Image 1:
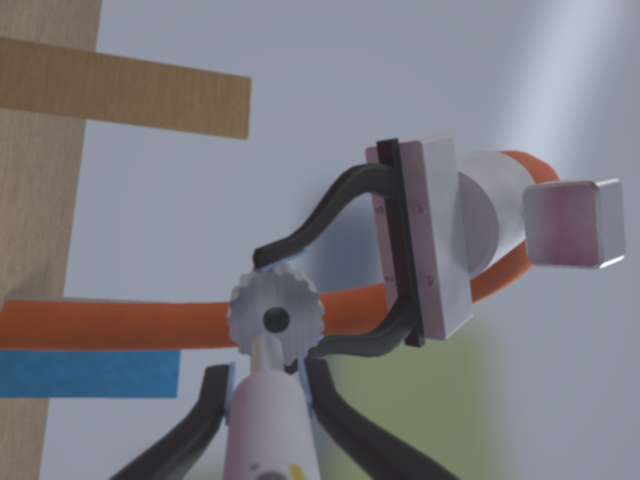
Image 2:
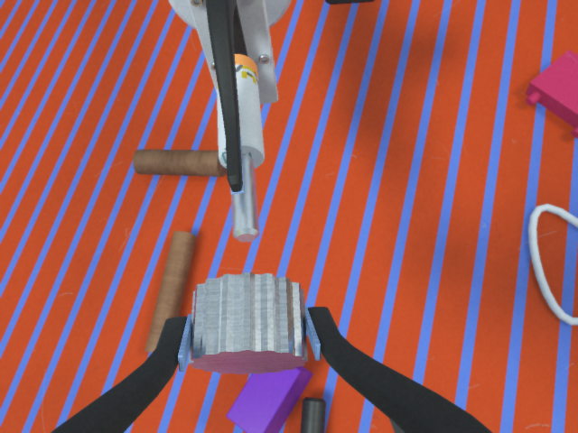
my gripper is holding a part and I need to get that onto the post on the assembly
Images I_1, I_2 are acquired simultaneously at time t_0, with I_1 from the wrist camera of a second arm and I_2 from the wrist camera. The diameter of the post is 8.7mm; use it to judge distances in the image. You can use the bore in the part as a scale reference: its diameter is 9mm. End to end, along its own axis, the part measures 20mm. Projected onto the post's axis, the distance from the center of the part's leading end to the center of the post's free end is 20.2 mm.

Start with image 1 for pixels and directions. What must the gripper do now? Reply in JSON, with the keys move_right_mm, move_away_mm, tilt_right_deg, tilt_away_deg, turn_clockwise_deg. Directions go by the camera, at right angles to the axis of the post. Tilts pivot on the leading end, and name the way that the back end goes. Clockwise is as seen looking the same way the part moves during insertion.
{"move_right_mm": -3.6, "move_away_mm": 0.3, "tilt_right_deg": 1, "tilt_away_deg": -4, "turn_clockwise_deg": 0}
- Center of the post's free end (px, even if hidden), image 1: [266, 346]
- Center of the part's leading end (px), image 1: [276, 320]
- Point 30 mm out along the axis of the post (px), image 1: [265, 311]
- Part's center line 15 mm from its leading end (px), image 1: [274, 308]
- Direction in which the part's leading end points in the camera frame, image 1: [0.12, 0.13, -0.99]
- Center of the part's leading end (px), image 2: [249, 293]
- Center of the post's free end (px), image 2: [246, 238]
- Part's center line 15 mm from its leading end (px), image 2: [248, 344]
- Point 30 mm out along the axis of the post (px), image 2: [251, 329]
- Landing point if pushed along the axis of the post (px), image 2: [245, 232]
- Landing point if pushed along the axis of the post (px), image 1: [278, 344]

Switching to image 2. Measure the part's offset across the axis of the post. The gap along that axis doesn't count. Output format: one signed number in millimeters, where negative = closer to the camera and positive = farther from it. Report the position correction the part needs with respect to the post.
3.6

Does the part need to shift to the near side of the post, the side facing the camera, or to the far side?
far

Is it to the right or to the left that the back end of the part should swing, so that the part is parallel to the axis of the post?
Right

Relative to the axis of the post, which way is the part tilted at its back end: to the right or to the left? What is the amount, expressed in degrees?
3° left
